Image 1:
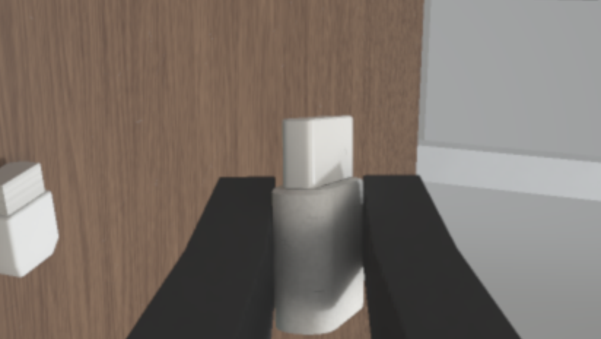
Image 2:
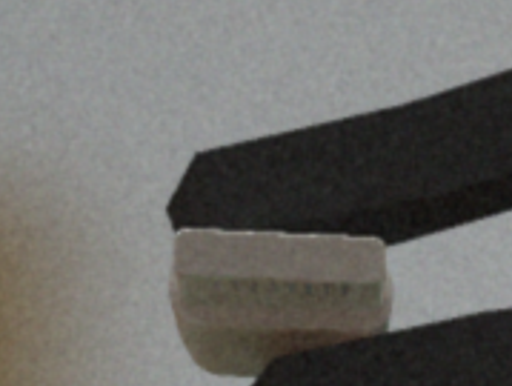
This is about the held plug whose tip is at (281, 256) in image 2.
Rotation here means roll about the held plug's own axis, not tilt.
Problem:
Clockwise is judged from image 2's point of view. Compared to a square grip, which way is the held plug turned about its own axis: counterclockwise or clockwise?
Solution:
clockwise

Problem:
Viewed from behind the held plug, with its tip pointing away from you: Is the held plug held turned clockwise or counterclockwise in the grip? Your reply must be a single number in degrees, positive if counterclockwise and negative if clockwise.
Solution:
19

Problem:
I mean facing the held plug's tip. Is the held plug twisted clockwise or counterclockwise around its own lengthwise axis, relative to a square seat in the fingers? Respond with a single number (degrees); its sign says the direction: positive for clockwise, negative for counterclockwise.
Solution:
19
